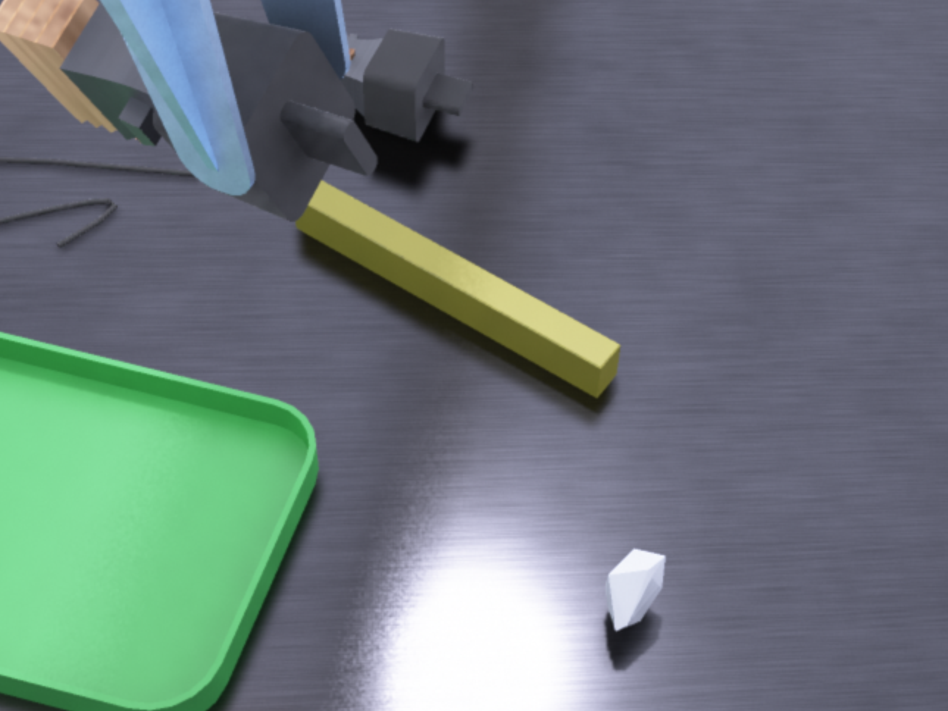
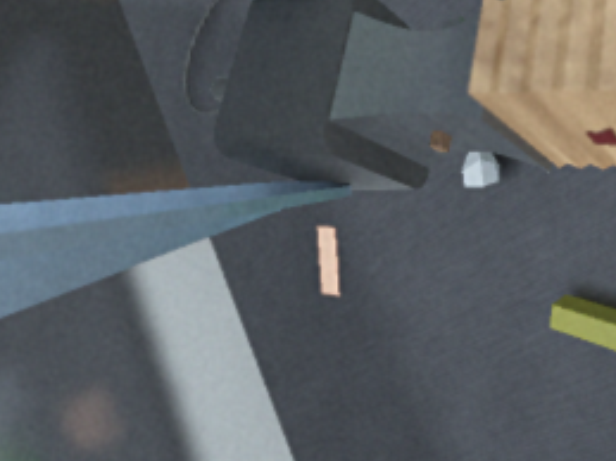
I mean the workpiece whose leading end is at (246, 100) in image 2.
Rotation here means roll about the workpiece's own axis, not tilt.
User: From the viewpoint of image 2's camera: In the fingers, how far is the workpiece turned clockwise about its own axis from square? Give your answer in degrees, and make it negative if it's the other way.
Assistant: 17
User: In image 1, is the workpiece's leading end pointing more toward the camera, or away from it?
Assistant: toward
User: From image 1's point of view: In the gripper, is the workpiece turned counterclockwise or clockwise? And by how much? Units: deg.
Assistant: counterclockwise, 17°
